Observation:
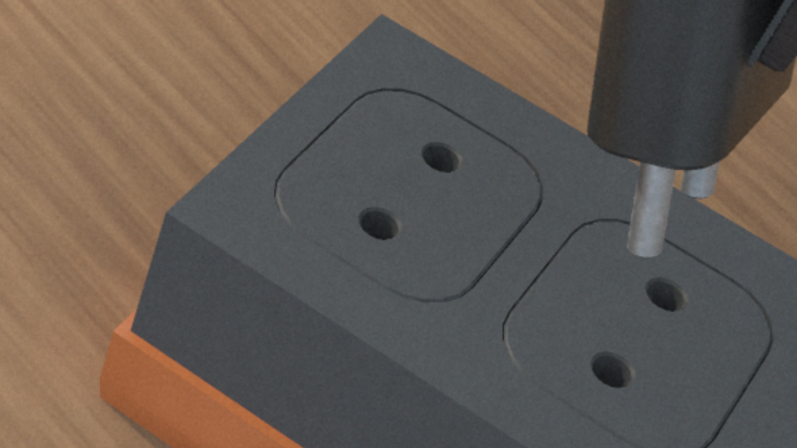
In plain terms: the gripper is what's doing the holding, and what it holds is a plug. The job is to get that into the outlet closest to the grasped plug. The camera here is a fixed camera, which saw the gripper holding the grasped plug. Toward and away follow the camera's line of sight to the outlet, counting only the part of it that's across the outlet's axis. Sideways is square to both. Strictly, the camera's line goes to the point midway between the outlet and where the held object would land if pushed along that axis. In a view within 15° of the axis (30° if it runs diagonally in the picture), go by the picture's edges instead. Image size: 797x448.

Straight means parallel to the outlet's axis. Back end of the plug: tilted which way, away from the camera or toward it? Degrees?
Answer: Away from the camera, 8°
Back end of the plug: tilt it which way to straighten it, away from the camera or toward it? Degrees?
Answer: Toward the camera, 8°
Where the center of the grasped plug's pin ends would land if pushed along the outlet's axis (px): (616, 306)
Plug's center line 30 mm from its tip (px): (708, 7)
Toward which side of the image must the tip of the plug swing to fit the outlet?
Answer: Left
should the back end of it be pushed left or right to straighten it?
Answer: right
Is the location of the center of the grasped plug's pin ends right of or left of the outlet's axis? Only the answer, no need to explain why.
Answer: Left
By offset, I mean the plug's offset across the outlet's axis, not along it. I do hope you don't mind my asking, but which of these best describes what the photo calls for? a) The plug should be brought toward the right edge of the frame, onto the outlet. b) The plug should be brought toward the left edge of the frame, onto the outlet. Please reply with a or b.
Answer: a
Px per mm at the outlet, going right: 7.4
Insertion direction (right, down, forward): [-0.18, 0.61, 0.77]
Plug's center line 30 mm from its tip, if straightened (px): (780, 50)
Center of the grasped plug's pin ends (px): (670, 221)
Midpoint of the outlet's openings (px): (640, 331)
